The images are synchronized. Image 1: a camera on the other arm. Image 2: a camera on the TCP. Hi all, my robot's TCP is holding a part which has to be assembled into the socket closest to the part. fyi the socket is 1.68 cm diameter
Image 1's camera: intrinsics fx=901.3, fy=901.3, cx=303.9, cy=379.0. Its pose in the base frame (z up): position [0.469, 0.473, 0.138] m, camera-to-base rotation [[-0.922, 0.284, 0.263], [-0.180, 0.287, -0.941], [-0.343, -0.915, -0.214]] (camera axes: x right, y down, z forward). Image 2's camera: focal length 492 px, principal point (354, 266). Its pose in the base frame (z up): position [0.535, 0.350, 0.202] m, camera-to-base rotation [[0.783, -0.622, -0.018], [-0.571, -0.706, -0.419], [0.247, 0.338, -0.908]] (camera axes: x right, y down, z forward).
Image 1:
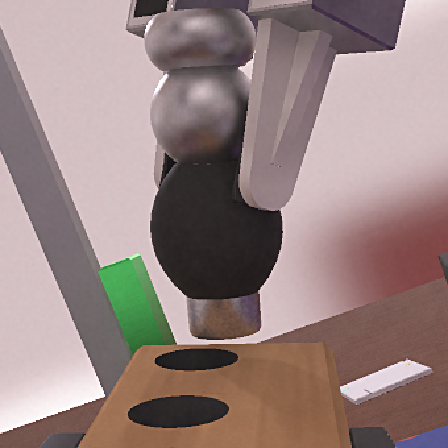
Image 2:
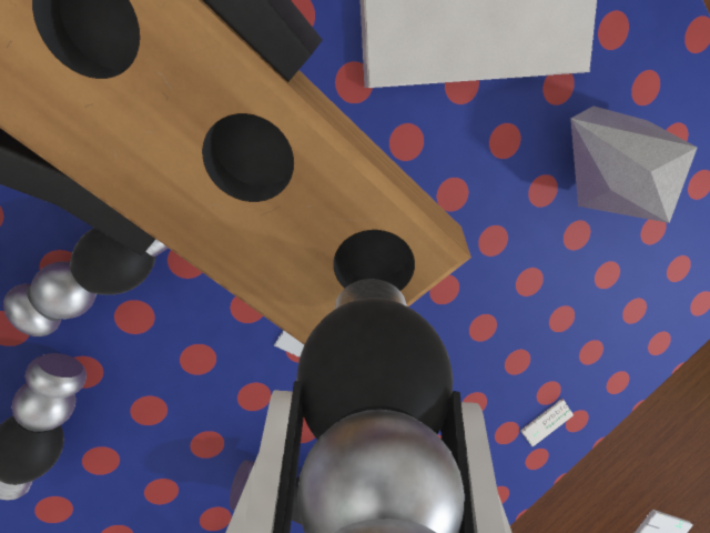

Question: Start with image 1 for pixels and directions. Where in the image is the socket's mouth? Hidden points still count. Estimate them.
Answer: (196, 358)

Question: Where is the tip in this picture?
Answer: (225, 331)

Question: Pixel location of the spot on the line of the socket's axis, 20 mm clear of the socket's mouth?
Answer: (191, 259)

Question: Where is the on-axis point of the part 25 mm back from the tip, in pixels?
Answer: (215, 207)

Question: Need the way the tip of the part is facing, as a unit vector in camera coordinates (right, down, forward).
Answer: [0.06, 0.96, 0.29]

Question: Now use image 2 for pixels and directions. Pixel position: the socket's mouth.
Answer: (374, 265)

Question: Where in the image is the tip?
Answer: (370, 307)

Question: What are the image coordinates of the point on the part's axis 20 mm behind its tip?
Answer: (373, 375)

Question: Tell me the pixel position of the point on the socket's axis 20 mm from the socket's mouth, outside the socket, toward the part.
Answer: (374, 327)

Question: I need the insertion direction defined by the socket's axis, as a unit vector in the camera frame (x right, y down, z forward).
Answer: [0.03, -0.53, 0.85]

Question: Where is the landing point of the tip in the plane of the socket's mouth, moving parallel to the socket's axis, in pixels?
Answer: (370, 295)

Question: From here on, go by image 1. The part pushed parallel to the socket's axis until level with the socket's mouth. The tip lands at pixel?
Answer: (226, 352)

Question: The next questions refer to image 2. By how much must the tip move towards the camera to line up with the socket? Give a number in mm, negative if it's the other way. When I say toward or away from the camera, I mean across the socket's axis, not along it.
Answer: 7

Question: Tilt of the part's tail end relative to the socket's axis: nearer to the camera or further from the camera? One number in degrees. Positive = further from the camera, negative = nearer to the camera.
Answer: -2

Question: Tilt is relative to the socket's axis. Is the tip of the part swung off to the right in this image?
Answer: No.

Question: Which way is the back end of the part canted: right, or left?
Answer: It's canted right.

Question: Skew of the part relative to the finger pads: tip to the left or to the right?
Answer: left

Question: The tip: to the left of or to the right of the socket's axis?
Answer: left

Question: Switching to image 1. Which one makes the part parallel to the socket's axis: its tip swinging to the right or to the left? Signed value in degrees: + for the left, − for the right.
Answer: 3

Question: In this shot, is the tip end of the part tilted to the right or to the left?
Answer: It's tilted to the right.
